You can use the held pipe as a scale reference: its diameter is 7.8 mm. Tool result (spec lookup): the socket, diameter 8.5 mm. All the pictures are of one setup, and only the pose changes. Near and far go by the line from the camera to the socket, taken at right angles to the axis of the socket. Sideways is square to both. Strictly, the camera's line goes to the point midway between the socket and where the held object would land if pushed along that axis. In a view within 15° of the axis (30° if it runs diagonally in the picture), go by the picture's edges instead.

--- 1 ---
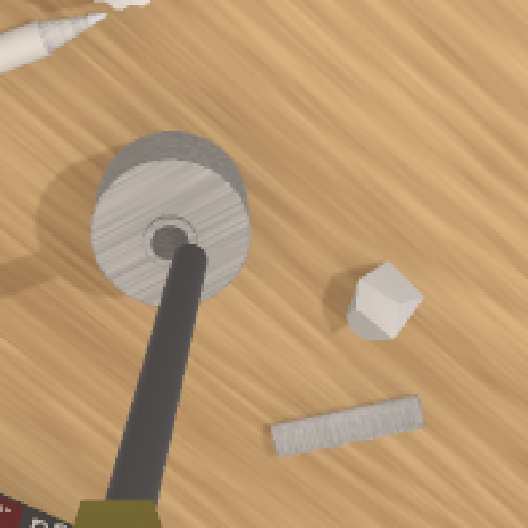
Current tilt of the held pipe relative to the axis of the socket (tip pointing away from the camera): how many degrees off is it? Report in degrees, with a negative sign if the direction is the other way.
0.3
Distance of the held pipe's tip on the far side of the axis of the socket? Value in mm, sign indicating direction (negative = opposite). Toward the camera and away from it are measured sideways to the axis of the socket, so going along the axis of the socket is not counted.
0
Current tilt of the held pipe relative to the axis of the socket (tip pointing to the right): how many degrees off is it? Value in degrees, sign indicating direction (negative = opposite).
5.3
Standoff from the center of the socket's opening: 9 mm

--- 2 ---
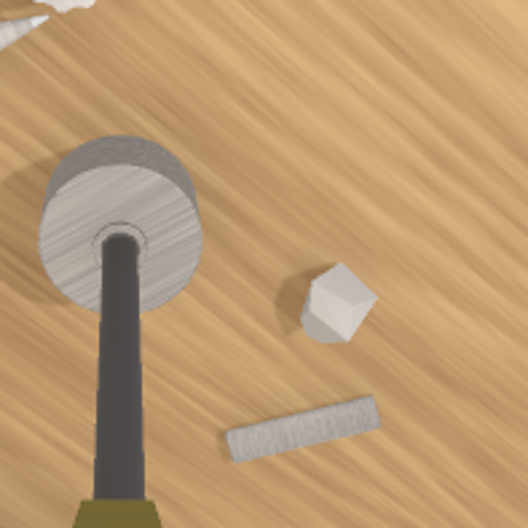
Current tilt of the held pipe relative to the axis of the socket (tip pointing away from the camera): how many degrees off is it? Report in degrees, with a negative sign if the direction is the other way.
0.0
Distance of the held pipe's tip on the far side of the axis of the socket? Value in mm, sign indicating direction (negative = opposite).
0
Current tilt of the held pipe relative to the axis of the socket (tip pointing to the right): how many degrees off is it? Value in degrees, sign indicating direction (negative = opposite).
0.0
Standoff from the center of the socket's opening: 1 mm

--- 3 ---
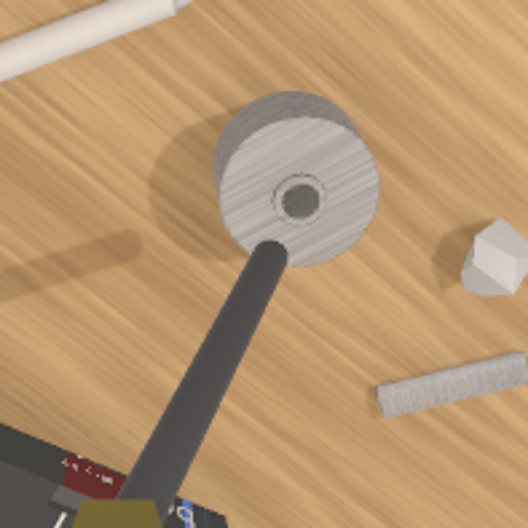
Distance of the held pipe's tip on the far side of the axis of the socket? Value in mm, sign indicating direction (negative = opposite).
3
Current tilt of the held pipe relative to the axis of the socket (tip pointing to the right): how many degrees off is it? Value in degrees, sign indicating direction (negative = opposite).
17.8
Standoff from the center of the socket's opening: 16 mm

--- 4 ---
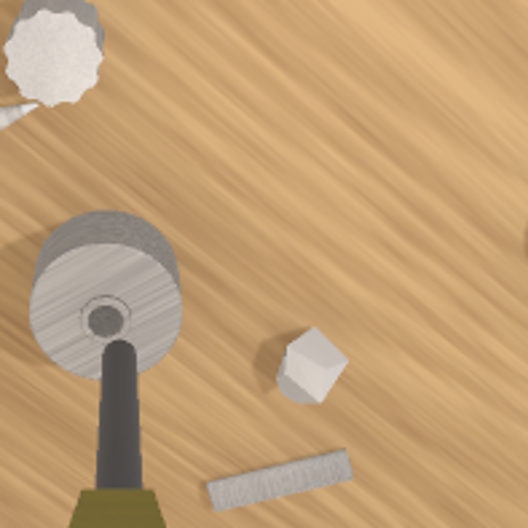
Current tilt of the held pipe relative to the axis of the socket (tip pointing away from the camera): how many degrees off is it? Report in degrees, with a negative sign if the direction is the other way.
12.6
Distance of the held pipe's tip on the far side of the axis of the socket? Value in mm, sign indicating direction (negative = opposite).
2
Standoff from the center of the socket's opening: 12 mm

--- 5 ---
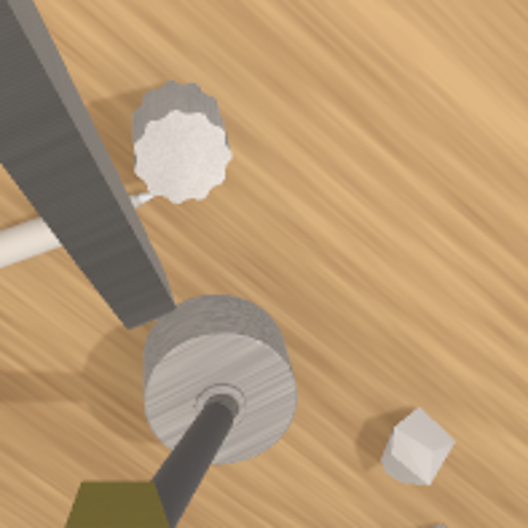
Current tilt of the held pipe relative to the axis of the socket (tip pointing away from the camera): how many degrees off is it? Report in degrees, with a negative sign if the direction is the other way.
21.8
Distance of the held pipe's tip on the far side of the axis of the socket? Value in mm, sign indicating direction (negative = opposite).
-4
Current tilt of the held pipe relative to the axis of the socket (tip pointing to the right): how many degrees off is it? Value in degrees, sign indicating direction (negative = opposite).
9.2
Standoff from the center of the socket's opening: 10 mm

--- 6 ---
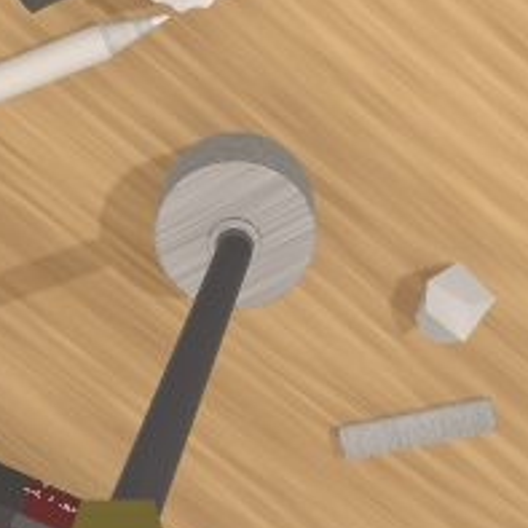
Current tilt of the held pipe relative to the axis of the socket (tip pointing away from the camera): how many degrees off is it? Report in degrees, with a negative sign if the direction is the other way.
-0.6
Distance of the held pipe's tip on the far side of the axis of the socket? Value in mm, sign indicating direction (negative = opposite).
-2
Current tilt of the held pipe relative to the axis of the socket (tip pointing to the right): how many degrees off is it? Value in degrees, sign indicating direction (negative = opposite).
7.5
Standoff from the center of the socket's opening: 8 mm
